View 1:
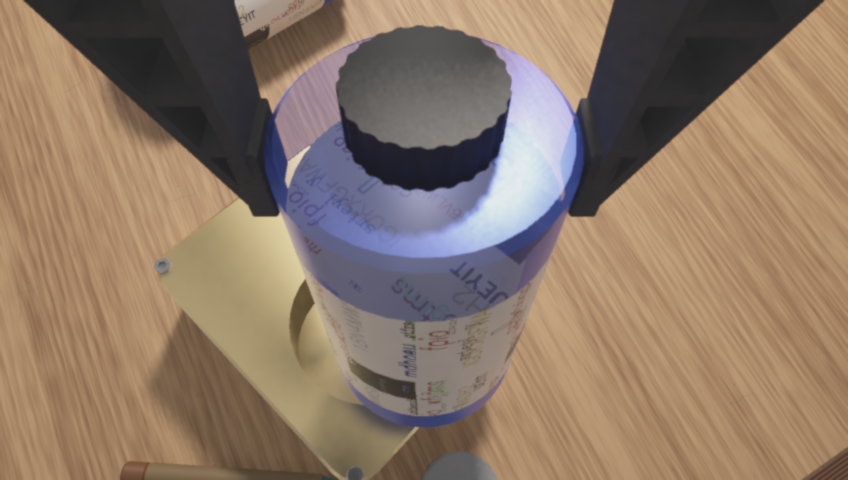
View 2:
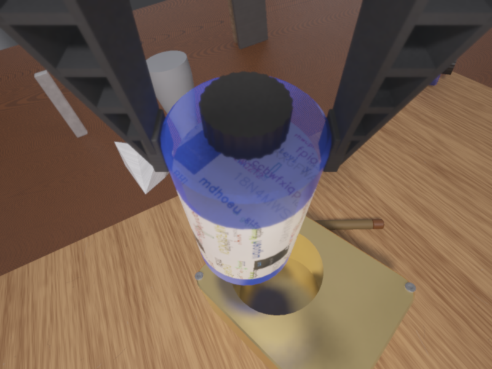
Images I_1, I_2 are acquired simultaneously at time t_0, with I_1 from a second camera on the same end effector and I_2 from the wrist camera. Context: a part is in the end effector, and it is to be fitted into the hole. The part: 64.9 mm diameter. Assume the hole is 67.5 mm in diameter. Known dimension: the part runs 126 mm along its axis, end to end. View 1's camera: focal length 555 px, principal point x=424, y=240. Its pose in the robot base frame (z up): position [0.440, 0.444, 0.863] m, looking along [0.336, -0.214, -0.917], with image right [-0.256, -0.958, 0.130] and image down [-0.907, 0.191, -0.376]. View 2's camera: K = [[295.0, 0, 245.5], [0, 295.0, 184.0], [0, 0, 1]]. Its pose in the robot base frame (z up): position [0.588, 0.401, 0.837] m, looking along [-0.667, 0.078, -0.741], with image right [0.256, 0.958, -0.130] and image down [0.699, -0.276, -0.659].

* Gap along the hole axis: 22 mm
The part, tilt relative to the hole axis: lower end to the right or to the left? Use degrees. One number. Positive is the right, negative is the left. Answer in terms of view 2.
-6
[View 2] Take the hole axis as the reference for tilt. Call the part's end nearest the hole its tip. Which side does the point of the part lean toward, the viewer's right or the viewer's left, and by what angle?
The viewer's left, 6°
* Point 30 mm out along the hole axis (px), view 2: x=273, y=246
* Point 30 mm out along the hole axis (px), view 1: x=375, y=301
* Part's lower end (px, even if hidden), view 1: x=424, y=340
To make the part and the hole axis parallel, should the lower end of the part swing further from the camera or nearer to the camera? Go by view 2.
Nearer
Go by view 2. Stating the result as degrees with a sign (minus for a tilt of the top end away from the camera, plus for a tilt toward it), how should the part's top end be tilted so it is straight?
-11°
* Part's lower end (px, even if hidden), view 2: x=245, y=238
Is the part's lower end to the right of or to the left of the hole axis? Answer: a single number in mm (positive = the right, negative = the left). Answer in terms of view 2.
-17
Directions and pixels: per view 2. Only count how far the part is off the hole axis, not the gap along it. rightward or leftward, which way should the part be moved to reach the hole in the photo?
rightward
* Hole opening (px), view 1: x=372, y=321
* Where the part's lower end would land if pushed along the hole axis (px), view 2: x=249, y=253
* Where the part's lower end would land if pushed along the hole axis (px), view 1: x=417, y=351
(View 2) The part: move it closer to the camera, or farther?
Closer
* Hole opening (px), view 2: x=275, y=267
